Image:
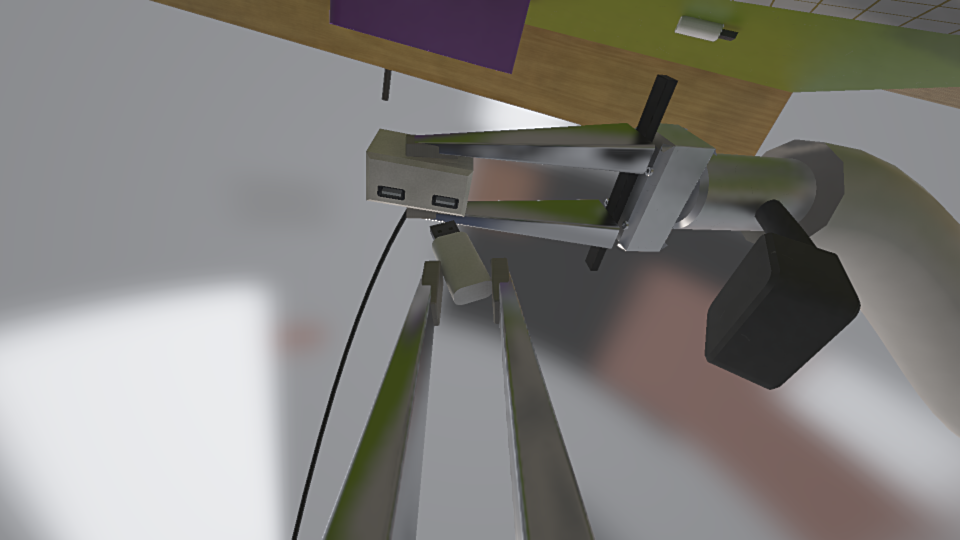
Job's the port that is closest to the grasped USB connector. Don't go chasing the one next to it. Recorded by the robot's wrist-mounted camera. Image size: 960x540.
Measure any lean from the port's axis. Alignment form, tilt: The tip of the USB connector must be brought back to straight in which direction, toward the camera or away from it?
The tip must be brought back 3° away from the camera.
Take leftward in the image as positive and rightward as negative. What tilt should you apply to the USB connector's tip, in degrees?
-21°
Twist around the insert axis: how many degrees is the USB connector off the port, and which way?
13°, counterclockwise
